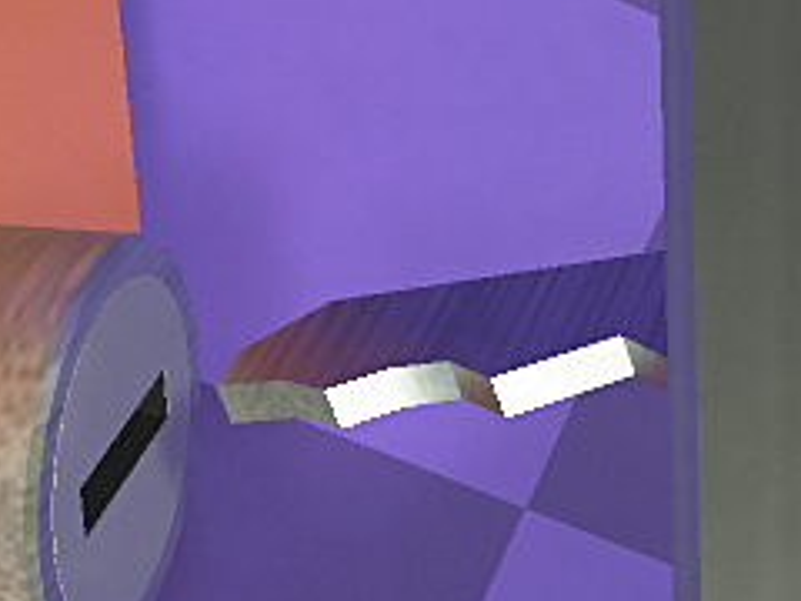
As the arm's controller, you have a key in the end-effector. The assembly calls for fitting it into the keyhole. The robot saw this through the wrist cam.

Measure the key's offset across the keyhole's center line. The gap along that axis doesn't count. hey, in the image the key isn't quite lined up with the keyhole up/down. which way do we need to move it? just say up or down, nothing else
down
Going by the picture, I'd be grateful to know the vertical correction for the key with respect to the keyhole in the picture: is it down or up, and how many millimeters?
Down, 3 mm
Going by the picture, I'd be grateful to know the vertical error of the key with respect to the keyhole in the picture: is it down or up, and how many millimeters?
Up, 3 mm
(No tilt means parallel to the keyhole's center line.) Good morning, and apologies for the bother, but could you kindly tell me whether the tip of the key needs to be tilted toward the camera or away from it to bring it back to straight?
Toward
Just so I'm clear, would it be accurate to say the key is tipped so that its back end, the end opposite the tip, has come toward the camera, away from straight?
Yes
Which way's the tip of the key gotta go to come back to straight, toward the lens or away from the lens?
Toward
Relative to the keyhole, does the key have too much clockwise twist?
No.
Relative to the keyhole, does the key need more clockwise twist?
Yes.
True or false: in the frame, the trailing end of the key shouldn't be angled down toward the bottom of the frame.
False
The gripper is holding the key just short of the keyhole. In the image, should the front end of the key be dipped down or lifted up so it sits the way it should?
up
